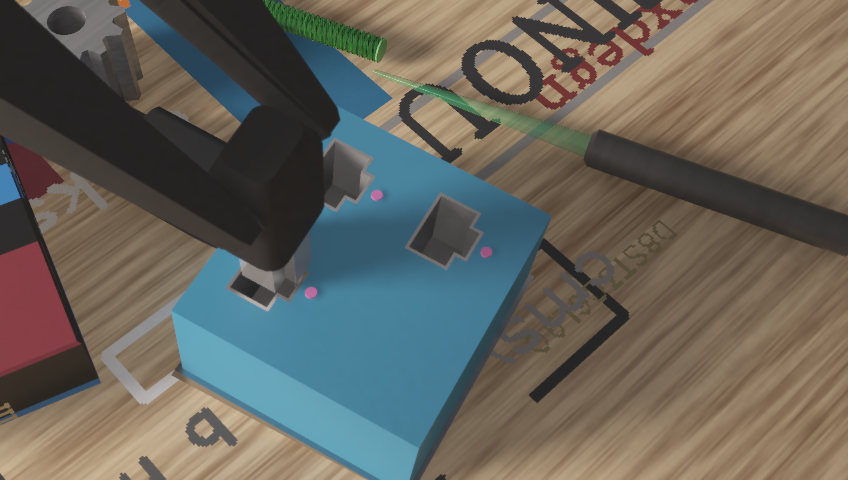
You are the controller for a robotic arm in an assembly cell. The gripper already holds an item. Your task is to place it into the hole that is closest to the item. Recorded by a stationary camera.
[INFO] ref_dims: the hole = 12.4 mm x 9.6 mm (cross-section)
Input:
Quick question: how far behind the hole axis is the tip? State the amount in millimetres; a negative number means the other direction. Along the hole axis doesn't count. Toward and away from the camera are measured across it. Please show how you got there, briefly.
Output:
Tip at [276, 257], hole at [267, 269]
Gap along the axis ≈ 0.6 mm
Pushed straight in, it lands at [276, 259]
Its miss has a component of 10.1 px away from the viewer
Scale that way ≈ 5.11 px/mm
Offset = 10.1 / 5.11 = 2.0 mm
Answer: 2.0
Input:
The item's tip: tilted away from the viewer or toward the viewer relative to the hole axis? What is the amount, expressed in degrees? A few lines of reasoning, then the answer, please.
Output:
If it were straight, the item would be seen about 28° from end-on
It's seen about 24° from end-on
Its back end leans 28 - 24 = 4° toward the viewer, so its tip points away from the viewer
Answer: 4° away
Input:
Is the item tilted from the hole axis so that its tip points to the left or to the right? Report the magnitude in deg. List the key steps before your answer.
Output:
Tip at [276, 257]
30 mm back along its center line: [266, 177]
If it were straight, that would be at [275, 164]
The difference has a component of 9.1 px to the left
At about 6.72 px/mm, that's 9.1 / 6.72 = 1.4 mm
Its back end leans asin(1.4 / 30) = 3° that way, so its tip points to the right
Answer: 3° right
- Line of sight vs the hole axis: 27°
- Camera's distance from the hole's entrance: 20.1 cm
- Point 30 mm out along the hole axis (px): [265, 177]
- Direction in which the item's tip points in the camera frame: [-0.06, 0.42, 0.91]
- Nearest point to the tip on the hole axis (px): [267, 268]
